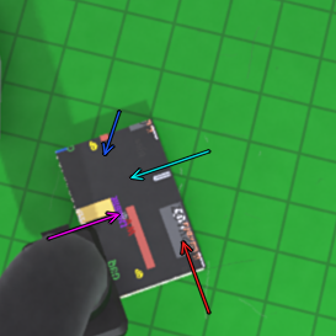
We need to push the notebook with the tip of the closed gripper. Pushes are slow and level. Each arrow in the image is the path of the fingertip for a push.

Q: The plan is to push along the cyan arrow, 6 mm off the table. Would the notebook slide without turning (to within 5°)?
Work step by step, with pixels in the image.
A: The push goes from [208, 151] to [131, 177].
In the image, it goes mostly left.
The center of mass is at [130, 209].
The push's line passes above the center of mass.
Pushing left, above the center of mass, turns it counterclockwise.
Answer: No.
